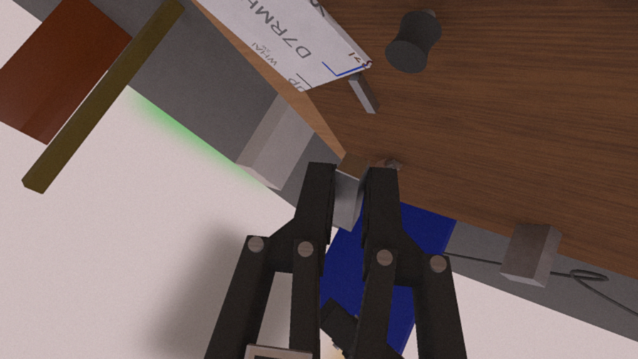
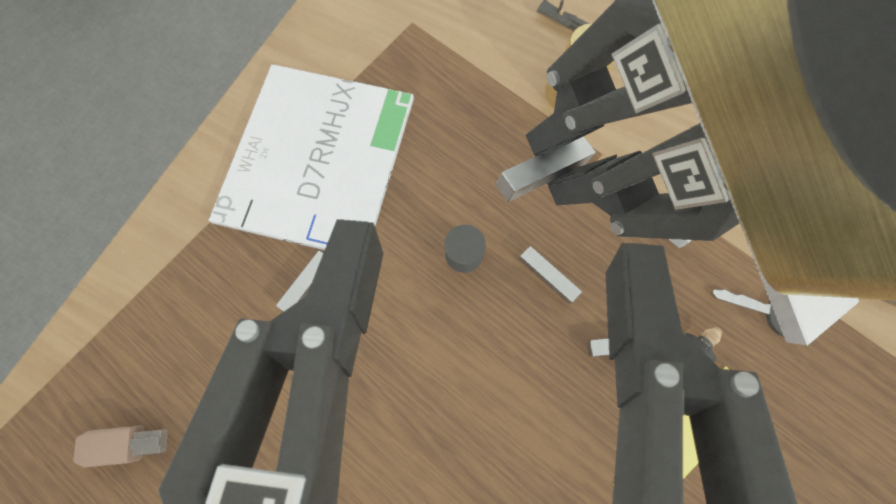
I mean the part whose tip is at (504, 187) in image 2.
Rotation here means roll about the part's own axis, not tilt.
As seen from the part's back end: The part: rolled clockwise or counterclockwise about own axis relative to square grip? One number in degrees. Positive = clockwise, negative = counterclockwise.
22

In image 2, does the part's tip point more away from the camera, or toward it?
toward

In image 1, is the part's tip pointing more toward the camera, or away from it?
away

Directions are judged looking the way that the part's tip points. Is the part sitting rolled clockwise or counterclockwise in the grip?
clockwise
